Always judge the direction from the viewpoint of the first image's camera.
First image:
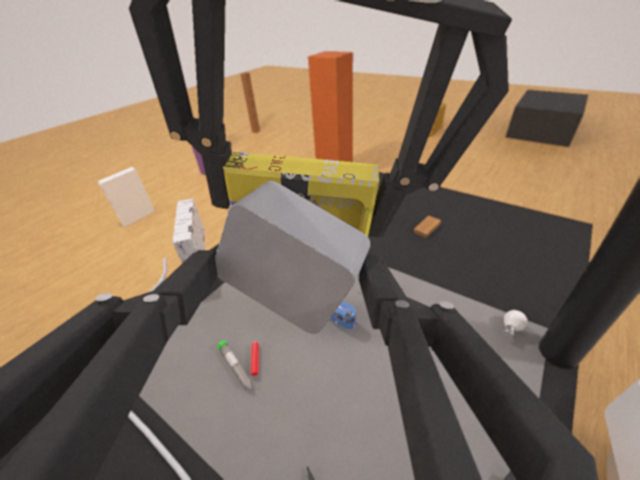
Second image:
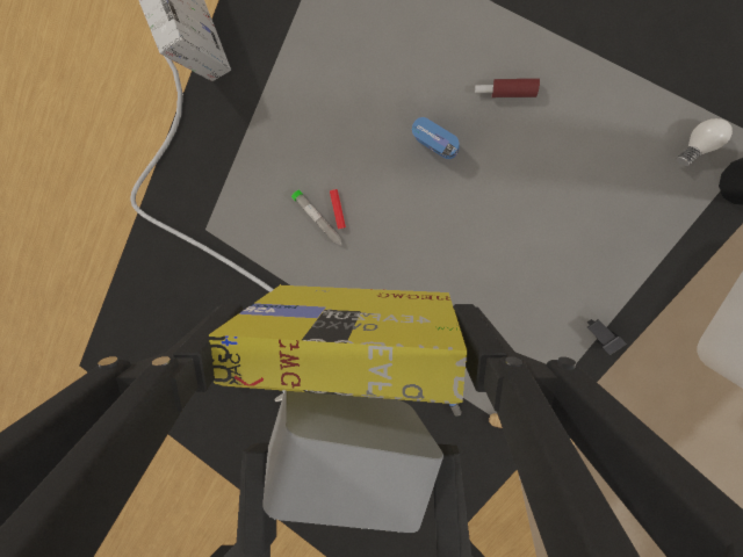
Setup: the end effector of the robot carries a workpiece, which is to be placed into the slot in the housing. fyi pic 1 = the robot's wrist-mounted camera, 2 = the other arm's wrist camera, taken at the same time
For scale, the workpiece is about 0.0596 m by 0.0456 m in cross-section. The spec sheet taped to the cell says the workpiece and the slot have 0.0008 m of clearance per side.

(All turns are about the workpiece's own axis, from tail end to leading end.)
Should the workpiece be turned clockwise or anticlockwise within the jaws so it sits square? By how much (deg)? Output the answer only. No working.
Anticlockwise, 22 degrees

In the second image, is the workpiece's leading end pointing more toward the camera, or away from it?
Toward

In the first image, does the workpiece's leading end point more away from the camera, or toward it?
Away
